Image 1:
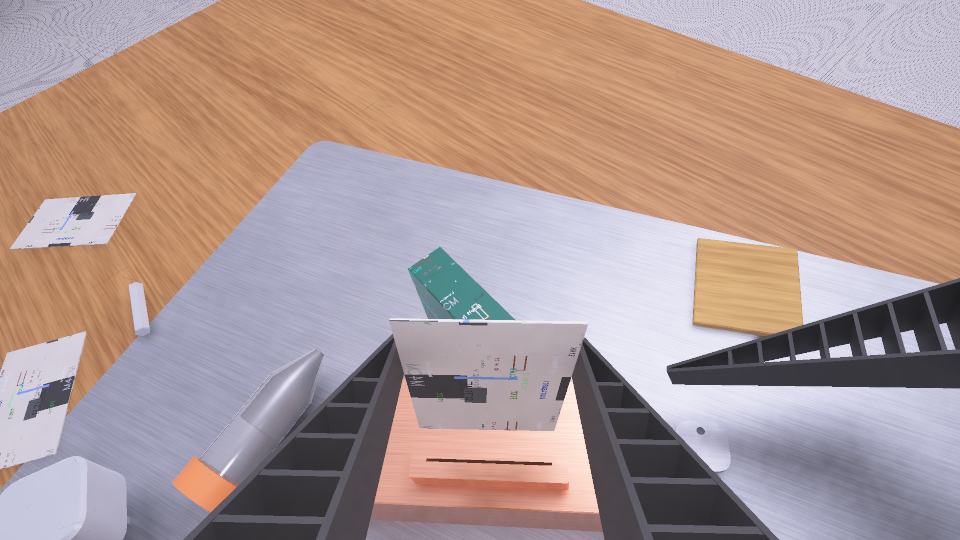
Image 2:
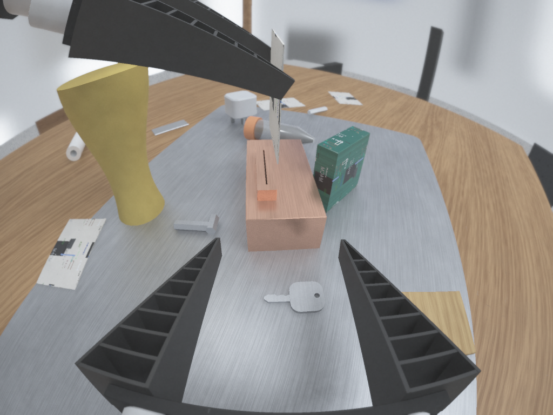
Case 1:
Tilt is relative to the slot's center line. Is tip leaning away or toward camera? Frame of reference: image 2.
away
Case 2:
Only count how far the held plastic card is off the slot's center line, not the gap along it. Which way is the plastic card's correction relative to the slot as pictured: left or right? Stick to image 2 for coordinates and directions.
Left
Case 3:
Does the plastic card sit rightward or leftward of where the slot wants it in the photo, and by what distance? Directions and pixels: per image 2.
Rightward, 6.5 mm
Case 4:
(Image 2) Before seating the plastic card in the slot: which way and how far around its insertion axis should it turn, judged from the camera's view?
clockwise 3°
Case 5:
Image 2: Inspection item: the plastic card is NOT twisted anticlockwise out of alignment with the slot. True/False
False
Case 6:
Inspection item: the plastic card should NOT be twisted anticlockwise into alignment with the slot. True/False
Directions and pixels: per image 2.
True
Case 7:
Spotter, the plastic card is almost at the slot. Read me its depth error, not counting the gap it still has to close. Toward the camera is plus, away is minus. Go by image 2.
+1.4 mm
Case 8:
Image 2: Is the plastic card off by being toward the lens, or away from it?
Toward the lens, 1.4 mm.
